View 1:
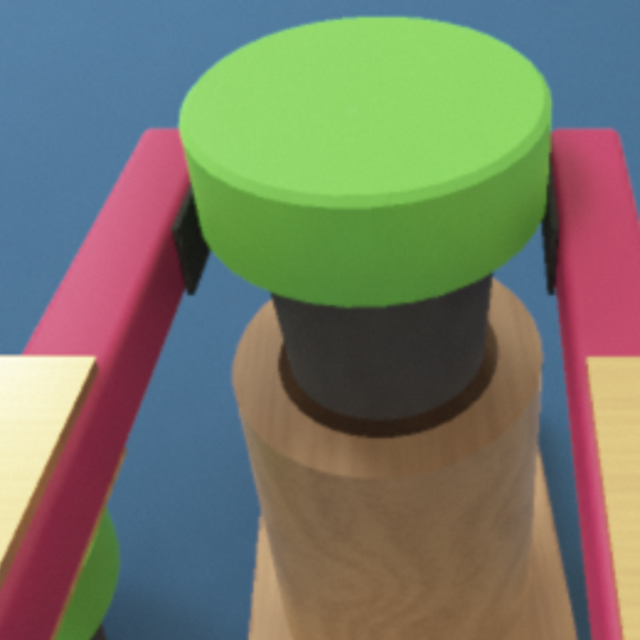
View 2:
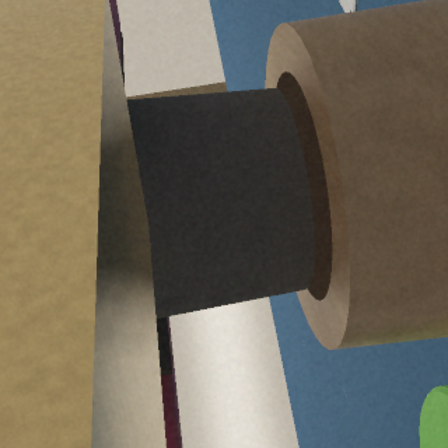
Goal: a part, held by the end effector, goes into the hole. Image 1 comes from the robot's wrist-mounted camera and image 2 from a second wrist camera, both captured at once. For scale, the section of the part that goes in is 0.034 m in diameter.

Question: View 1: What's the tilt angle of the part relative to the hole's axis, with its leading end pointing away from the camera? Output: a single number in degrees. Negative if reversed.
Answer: 0

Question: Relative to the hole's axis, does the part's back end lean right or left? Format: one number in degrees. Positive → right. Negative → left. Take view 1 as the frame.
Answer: 0
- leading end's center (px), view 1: (387, 343)
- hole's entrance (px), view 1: (389, 351)
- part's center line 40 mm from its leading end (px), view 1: (370, 127)
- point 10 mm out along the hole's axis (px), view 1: (385, 304)
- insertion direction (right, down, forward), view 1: [0.00, 0.81, 0.59]
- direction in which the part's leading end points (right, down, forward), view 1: [0.00, 0.81, 0.59]
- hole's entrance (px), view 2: (298, 185)
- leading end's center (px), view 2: (287, 188)
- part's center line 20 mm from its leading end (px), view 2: (157, 206)
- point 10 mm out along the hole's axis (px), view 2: (232, 194)
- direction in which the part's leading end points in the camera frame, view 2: [0.99, -0.14, -0.10]
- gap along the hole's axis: 1.7 mm
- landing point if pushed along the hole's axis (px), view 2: (298, 186)
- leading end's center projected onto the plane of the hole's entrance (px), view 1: (388, 351)
